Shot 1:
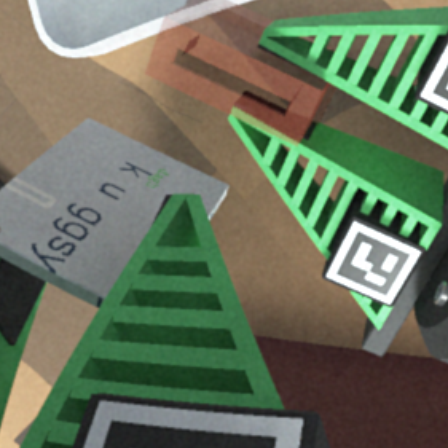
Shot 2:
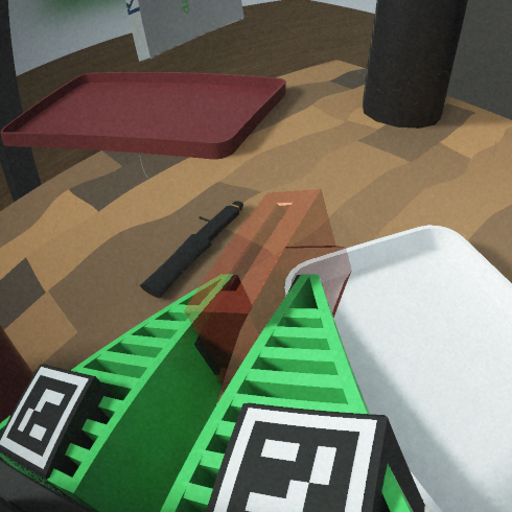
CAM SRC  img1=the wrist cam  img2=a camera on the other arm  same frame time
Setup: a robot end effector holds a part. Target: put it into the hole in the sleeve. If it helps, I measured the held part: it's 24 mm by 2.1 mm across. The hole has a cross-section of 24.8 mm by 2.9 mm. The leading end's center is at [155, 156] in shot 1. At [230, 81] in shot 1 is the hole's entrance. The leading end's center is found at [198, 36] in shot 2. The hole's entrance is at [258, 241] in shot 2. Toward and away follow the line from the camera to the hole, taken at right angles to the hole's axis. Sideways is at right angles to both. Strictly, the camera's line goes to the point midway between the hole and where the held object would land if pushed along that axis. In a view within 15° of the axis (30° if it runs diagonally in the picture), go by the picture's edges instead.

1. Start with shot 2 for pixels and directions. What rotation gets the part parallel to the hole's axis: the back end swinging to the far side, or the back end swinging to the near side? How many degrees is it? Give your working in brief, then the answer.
If it were straight, the part would be seen about 87° from end-on
It's seen about 87° from end-on
Its back end leans 87 - 87 = 0°
Final answer: 0°
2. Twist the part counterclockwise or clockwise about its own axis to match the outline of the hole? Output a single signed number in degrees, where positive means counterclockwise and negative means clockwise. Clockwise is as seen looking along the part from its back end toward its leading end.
0
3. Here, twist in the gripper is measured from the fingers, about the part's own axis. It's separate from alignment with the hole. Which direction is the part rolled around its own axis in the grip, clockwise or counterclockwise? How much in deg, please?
28° clockwise
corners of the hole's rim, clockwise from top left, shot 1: [177, 49], [289, 102], [283, 114], [172, 62]
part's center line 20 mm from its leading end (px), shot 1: [94, 222]
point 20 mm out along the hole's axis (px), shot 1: [193, 117]
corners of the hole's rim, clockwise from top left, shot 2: [278, 204], [290, 203], [234, 289], [220, 289]
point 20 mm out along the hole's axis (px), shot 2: [223, 136]
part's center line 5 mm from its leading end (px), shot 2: [191, 3]
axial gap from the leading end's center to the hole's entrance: 36.1 mm
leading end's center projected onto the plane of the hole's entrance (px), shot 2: [257, 241]
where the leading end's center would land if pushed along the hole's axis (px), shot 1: [230, 82]
